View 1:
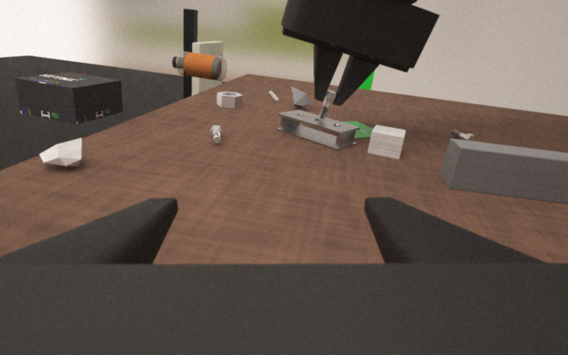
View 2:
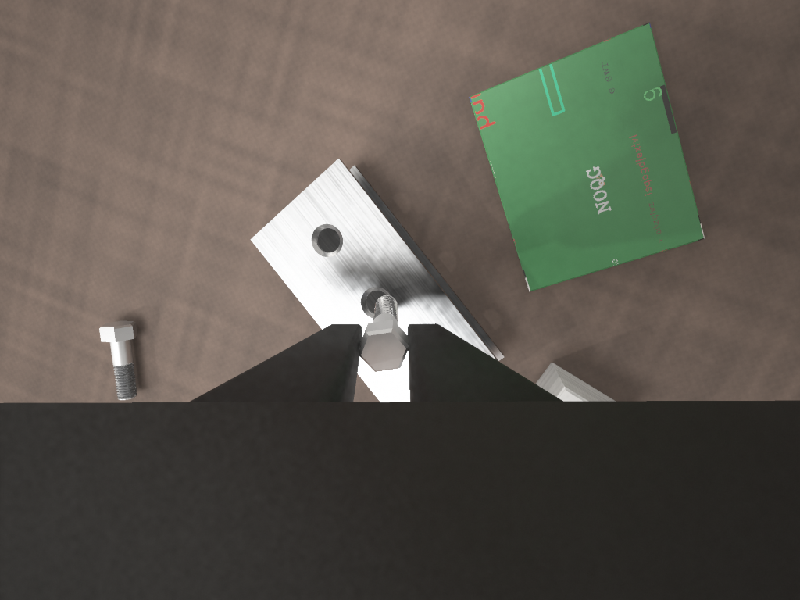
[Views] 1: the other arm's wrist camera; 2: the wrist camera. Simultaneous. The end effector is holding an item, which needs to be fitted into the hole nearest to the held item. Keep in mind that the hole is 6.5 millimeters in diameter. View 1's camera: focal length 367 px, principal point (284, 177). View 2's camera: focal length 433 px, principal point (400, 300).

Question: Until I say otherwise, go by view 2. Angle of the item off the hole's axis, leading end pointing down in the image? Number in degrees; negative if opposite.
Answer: -10.1
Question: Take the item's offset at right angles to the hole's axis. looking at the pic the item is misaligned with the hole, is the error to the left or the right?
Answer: to the right
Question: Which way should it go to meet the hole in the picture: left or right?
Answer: Left
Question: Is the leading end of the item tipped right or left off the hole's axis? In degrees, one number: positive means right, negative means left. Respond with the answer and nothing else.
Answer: -9.8
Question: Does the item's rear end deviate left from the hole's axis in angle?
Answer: no
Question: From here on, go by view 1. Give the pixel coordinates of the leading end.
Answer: (321, 118)
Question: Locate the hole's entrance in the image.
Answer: (317, 119)
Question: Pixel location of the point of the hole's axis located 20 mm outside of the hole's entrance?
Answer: (320, 97)
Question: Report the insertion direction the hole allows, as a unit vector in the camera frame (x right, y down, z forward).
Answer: [-0.10, 0.92, 0.38]
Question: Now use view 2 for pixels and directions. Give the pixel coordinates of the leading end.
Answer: (386, 305)
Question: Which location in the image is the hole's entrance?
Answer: (376, 303)
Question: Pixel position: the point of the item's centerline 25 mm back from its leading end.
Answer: (383, 349)
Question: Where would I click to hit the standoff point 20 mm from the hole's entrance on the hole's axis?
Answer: (356, 320)
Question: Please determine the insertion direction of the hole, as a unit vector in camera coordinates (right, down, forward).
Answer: [0.17, -0.18, 0.97]
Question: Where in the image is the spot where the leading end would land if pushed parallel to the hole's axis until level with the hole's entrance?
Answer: (388, 304)
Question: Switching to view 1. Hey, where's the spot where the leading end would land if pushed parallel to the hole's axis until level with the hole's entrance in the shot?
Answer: (321, 120)
